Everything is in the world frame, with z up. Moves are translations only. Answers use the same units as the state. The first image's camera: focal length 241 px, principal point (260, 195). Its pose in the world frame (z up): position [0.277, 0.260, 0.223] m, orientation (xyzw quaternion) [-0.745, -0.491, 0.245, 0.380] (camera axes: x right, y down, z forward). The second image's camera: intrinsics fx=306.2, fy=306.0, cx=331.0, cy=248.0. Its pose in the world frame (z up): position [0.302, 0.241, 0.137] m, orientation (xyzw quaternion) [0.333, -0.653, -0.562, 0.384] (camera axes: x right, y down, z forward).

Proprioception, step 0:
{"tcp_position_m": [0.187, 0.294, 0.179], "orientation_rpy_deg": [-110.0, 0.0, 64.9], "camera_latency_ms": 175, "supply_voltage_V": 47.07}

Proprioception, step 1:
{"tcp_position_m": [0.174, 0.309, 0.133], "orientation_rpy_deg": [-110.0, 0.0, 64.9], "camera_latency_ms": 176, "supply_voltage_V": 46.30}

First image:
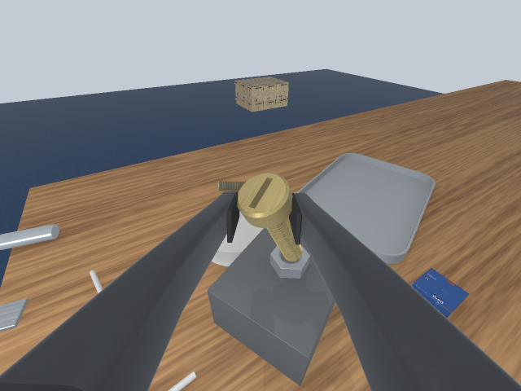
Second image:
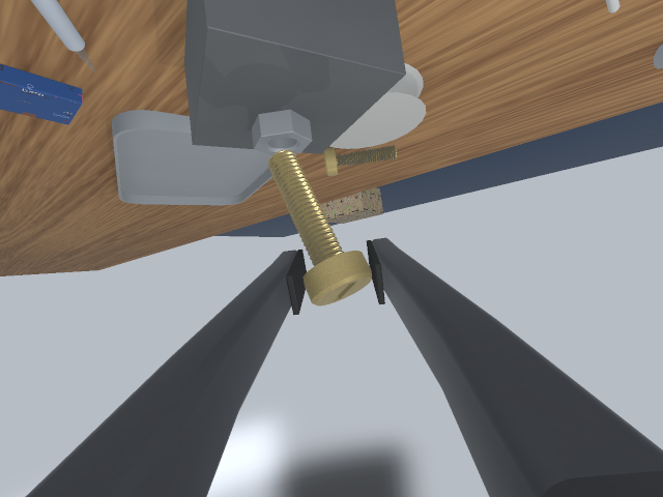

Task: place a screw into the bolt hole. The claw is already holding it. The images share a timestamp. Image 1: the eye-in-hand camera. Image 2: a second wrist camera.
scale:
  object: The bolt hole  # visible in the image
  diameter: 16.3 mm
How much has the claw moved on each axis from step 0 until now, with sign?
[-0.013, 0.015, -0.046]

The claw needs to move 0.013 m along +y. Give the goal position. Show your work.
Now at [0.174, 0.309, 0.133]
Move by [0.000, 0.013, 0.000]
x: 0.174 + 0.000 = 0.174
y: 0.309 + 0.013 = 0.322
z: 0.133 + 0.000 = 0.133
So: [0.174, 0.322, 0.133]
